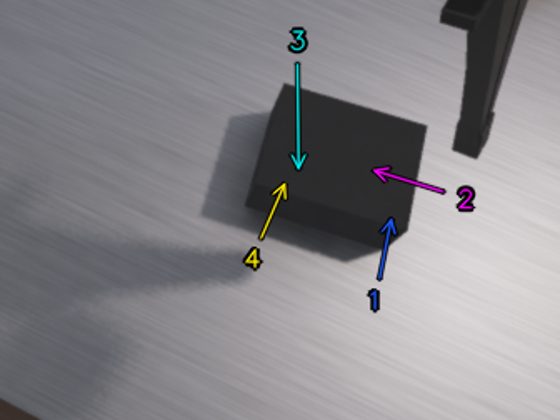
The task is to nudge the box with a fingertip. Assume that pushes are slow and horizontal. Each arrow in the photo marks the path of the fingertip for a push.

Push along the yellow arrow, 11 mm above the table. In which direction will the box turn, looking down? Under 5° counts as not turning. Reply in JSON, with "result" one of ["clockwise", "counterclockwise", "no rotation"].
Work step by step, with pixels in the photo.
The push goes from (261, 238) to (284, 184).
In the photo, it goes mostly up.
The center of mass is at (334, 166). Projected to the push's height, it's at (330, 171).
The push's line passes left of the center of mass.
Pushing up, left of the center of mass, turns it clockwise.
Answer: {"result": "clockwise"}
